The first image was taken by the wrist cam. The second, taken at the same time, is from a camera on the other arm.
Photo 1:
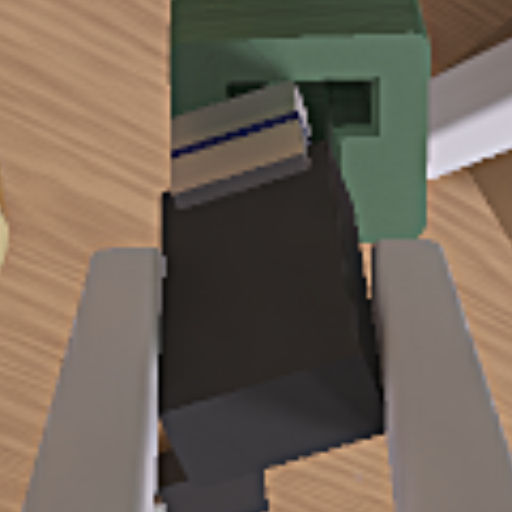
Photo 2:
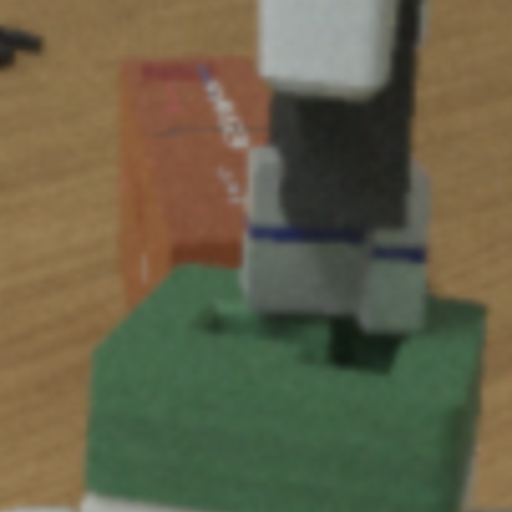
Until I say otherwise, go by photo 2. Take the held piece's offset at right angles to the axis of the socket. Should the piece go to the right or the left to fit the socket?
It should go to the left.
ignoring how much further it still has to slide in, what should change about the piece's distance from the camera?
make it closer
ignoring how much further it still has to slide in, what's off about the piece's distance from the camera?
it's too far
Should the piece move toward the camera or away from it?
toward
